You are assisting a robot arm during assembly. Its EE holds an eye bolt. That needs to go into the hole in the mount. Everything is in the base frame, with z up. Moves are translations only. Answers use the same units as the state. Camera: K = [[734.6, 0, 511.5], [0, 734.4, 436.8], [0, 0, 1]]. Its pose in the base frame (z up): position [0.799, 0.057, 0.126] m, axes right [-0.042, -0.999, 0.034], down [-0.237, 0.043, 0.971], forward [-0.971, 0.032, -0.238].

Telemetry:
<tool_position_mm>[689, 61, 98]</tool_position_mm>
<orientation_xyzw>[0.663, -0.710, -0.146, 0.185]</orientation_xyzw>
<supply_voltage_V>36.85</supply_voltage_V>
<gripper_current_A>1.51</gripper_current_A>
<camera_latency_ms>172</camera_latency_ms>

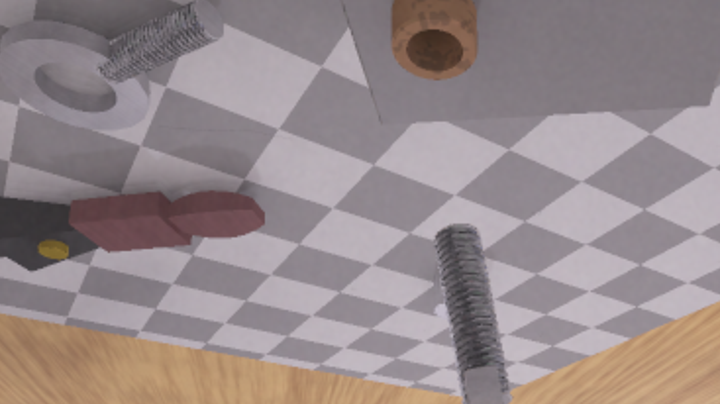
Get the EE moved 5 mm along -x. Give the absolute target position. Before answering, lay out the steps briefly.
Now at [689, 61, 98]
Move by [-5, 0, 0]
x: 689 - 5 = 684
y: 61 + 0 = 61
z: 98 + 0 = 98
Answer: [684, 61, 98]
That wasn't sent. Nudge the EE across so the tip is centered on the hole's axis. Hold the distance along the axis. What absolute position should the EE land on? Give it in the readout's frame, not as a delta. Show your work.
Now at [689, 61, 98]
Move by [12, 2, 0]
x: 689 + 12 = 701
y: 61 + 2 = 63
z: 98 + 0 = 98
Answer: [701, 63, 98]
